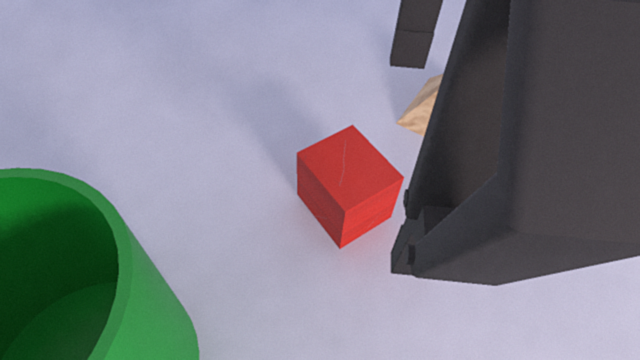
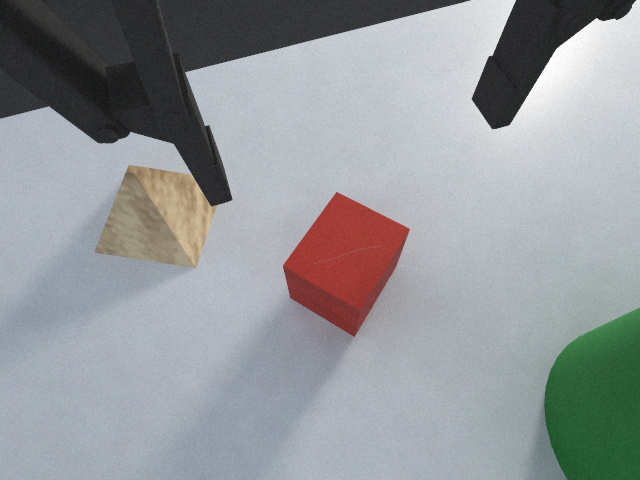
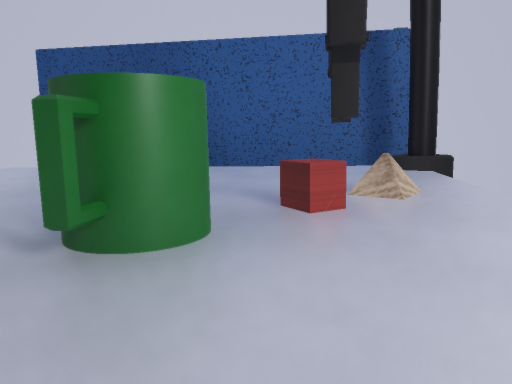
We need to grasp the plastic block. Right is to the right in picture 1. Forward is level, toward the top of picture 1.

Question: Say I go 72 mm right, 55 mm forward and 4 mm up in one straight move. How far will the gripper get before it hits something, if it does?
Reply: All the way
